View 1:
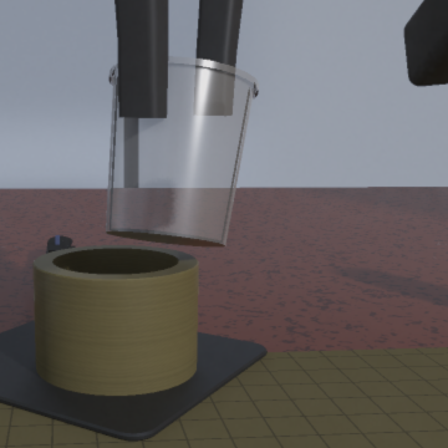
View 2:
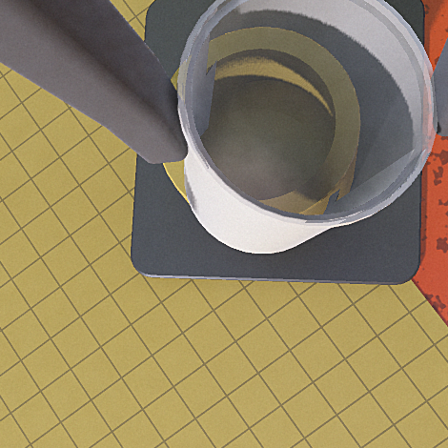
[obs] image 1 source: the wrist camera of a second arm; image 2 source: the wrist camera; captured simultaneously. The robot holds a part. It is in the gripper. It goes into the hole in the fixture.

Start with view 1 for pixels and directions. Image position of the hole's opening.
[115, 260]
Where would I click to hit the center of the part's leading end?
[165, 239]
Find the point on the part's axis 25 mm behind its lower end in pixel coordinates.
[174, 162]
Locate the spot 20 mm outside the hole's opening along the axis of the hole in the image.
[115, 200]
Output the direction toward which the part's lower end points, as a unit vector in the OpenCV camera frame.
[-0.12, 0.99, -0.04]
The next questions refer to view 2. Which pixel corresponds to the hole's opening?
[256, 123]
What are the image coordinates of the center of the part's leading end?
[260, 179]
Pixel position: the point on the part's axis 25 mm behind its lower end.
[280, 145]
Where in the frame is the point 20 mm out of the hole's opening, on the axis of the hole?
[248, 94]
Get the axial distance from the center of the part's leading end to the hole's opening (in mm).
8
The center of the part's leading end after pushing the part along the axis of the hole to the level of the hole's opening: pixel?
[263, 187]
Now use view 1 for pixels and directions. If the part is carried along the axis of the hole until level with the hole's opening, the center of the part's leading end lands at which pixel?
[164, 265]
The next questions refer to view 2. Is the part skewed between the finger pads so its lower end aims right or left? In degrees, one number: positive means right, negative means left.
-16
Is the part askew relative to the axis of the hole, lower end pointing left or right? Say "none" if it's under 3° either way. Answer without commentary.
left
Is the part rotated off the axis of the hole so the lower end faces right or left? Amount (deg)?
15° left
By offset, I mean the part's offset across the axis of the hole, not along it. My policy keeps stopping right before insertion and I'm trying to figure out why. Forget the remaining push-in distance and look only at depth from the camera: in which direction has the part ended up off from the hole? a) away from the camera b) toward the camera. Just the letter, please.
b
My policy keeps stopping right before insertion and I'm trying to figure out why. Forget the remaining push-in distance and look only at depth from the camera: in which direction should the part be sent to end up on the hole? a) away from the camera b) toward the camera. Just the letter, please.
a
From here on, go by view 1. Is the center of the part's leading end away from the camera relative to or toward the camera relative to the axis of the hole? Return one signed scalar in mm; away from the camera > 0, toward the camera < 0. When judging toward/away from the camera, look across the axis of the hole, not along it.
-7
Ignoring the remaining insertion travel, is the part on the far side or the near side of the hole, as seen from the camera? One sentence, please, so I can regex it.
It is on the near side.
